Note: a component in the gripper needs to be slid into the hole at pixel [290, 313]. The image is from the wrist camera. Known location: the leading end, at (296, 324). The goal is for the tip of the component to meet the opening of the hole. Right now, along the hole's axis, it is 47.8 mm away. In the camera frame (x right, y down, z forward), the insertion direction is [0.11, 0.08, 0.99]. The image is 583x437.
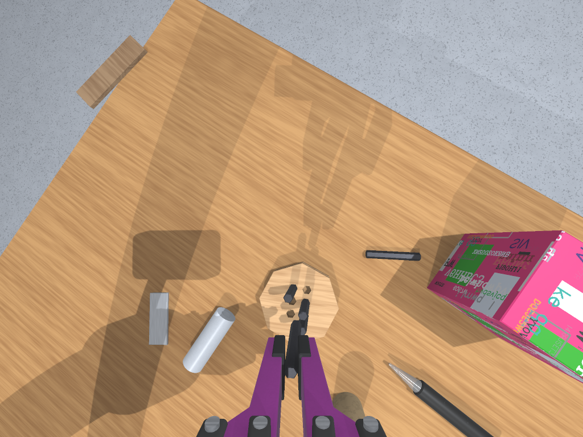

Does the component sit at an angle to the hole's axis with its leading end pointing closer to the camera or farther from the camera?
closer

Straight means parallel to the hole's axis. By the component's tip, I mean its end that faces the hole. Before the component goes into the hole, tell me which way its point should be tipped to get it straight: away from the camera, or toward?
Away

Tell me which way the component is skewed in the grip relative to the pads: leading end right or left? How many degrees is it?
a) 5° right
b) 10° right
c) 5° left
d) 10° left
a

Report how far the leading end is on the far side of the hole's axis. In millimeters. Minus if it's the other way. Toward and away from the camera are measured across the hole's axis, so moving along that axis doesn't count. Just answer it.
-9.4

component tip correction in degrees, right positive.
5

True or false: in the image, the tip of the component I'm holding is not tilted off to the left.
False

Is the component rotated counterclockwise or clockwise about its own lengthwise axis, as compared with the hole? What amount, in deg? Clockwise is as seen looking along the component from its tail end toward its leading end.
Can't tell exactly from this view: probably between 19° clockwise and 9° counterclockwise. I'd look again from closer, or from another side.

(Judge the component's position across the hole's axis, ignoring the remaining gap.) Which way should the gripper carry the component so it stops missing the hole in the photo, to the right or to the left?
It should carry it to the left.

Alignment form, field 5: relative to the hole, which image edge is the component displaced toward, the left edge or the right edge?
Right edge
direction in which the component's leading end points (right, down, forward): [0.08, -0.11, 0.99]
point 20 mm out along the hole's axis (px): (287, 320)
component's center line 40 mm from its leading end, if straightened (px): (289, 349)
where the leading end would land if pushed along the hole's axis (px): (300, 306)
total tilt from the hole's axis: 11°
